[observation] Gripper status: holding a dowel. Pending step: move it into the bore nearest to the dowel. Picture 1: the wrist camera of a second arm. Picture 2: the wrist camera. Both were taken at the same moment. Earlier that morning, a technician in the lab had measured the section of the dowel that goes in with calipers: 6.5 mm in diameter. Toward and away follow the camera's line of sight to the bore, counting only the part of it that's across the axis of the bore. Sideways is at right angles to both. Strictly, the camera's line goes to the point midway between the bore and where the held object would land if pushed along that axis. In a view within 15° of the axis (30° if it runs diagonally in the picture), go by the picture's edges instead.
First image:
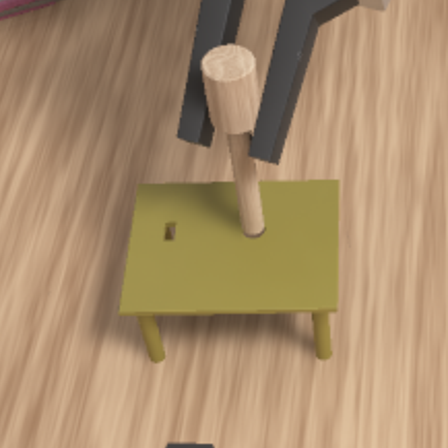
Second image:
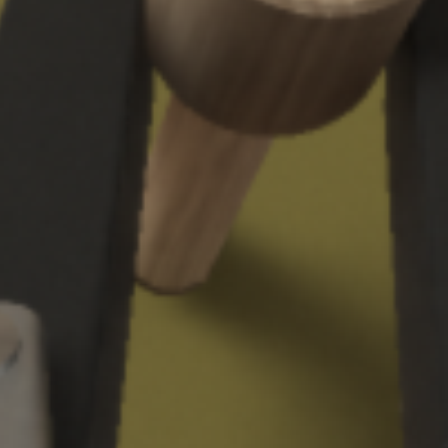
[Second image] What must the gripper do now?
It's lined up and straight, so slide it straight in.
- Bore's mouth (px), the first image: (253, 229)
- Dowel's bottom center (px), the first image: (253, 226)
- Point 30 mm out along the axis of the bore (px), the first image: (242, 157)
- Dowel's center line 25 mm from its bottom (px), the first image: (243, 166)
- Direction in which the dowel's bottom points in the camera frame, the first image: [0.04, 0.58, 0.81]
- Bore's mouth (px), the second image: (167, 246)
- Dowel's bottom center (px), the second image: (170, 241)
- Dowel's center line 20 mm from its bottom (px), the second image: (208, 150)
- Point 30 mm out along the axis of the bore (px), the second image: (227, 105)
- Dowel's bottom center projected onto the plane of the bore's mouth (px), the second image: (167, 247)
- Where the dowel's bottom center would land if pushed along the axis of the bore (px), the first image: (253, 229)
